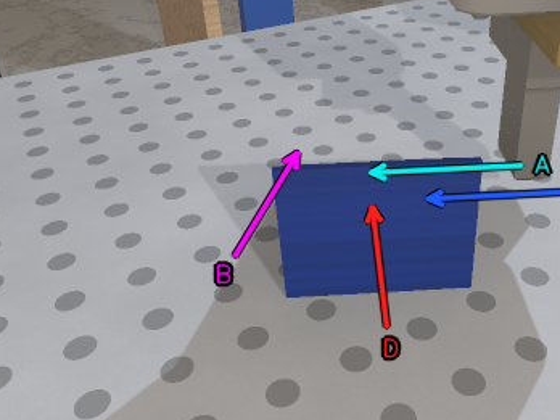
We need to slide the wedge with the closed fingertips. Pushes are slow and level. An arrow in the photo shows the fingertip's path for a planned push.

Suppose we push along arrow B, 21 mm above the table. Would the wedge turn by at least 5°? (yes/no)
yes

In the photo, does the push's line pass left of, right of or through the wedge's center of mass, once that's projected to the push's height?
Left of it

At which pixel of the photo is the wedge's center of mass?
[372, 202]

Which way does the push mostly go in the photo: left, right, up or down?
up

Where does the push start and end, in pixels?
From [235, 255] to [297, 153]
